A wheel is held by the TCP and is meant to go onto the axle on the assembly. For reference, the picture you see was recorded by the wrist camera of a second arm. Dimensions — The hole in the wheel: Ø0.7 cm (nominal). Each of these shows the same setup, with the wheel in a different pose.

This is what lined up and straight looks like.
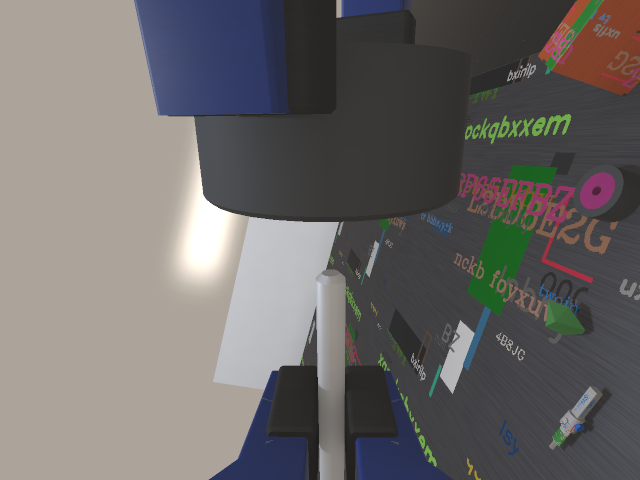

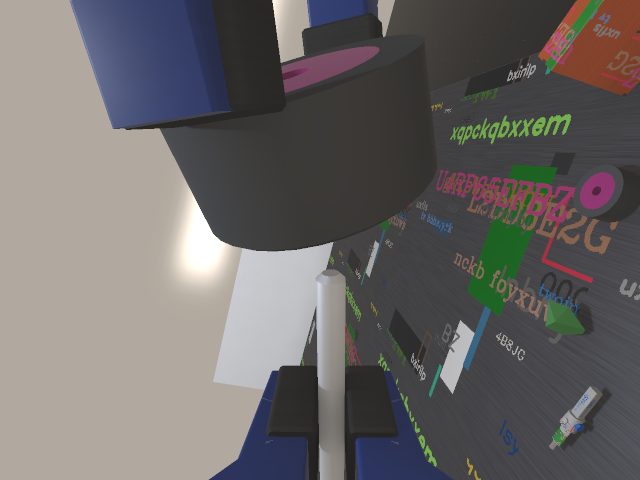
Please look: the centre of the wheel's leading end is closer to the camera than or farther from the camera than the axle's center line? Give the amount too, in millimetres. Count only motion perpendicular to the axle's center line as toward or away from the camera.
Farther, 4 mm
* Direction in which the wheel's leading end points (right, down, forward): [0.26, 0.81, 0.52]

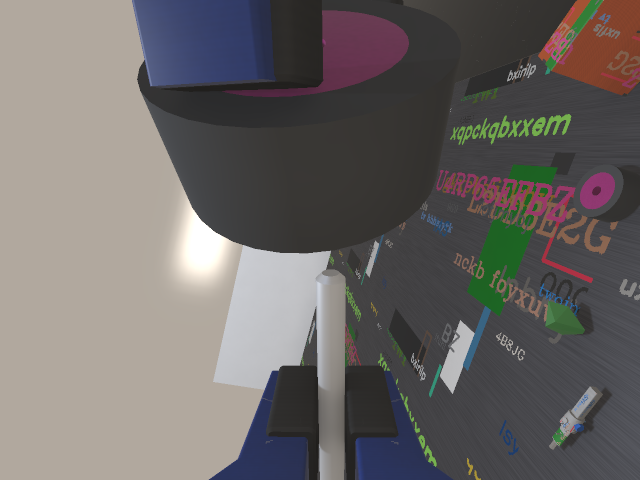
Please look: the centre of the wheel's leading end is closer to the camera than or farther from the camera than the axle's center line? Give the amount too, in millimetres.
Farther, 1 mm
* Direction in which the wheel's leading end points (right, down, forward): [0.08, 0.68, 0.73]

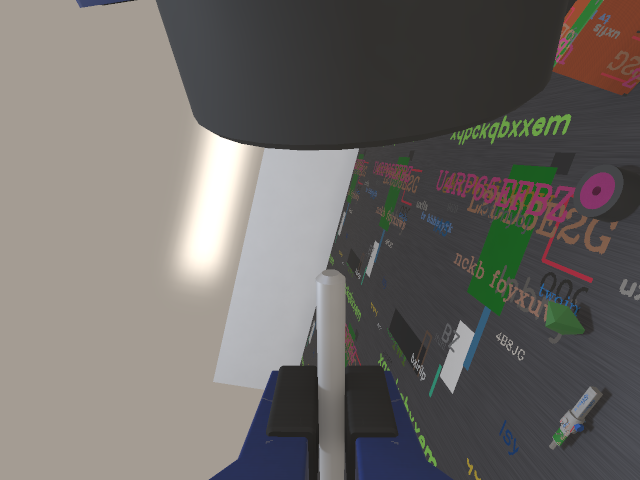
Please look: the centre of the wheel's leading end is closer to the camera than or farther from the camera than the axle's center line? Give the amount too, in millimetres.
Closer, 11 mm
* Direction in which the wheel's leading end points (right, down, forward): [0.13, 0.80, 0.59]

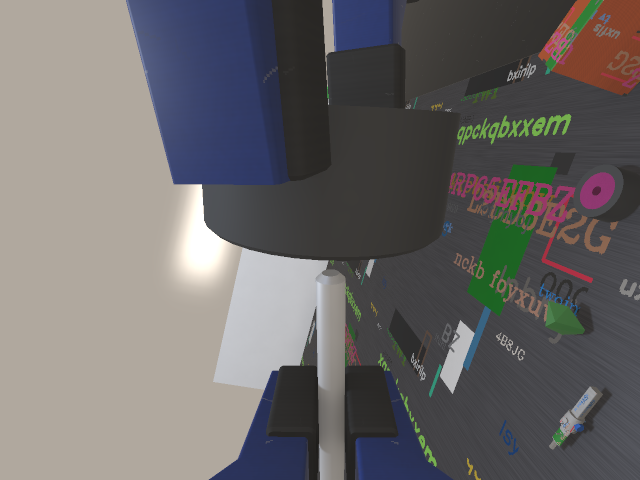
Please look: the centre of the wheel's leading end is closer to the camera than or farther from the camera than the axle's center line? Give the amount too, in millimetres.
Farther, 2 mm
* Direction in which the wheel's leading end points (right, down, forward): [-0.04, 0.95, 0.32]

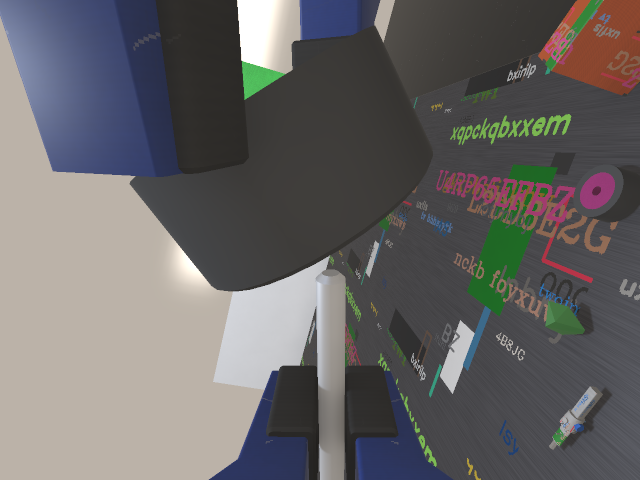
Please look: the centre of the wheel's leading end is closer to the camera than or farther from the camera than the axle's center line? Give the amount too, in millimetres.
Closer, 2 mm
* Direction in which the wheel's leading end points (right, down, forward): [0.51, 0.80, 0.33]

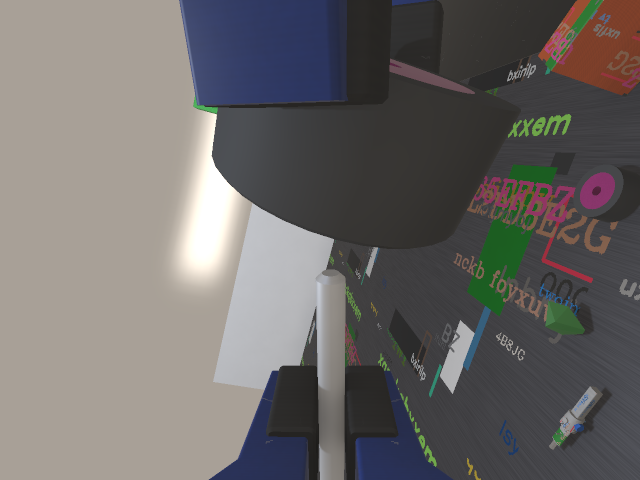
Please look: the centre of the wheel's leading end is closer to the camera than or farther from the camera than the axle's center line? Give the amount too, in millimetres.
0 mm
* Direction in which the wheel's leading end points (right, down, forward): [-0.27, 0.82, 0.50]

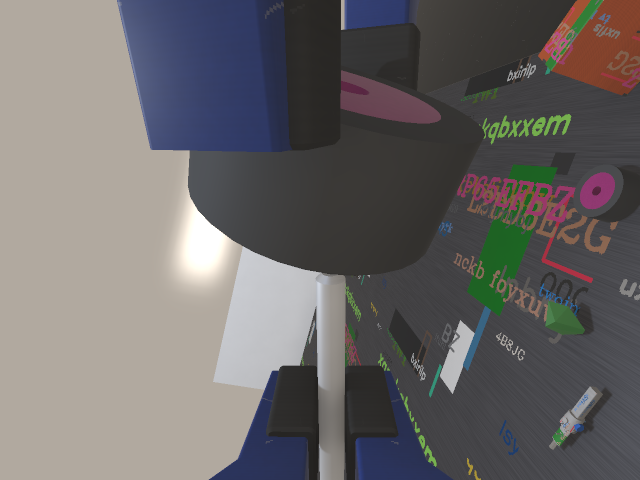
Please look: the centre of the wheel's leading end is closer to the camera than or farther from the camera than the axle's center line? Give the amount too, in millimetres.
0 mm
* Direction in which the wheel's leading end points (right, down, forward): [-0.24, 0.81, 0.53]
